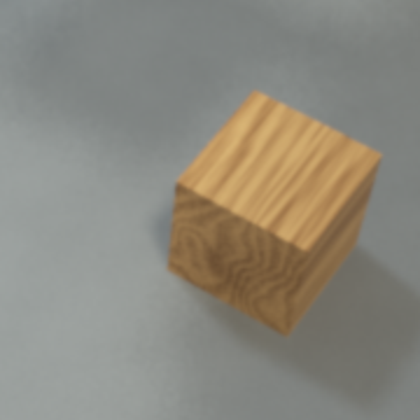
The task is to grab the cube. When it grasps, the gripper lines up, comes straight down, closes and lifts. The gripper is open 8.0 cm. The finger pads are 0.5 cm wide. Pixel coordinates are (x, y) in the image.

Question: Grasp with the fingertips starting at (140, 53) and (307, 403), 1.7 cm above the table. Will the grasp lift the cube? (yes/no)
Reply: no
